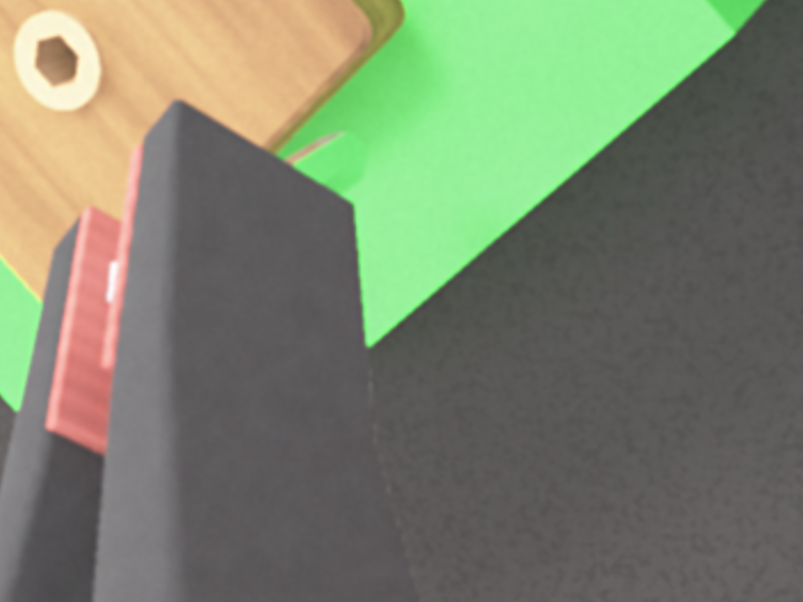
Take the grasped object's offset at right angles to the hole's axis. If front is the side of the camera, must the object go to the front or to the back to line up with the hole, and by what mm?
To the back, 31.3 mm.

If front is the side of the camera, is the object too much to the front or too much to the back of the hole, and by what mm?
Too much to the front, 31.3 mm.

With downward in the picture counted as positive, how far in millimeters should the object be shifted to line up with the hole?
-23.9 mm

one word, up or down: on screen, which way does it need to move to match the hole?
up

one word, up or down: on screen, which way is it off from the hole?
down

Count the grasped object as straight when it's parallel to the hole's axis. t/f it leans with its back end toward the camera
true

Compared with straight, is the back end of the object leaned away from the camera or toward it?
Toward the camera

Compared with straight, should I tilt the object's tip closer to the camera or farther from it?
Closer to the camera.
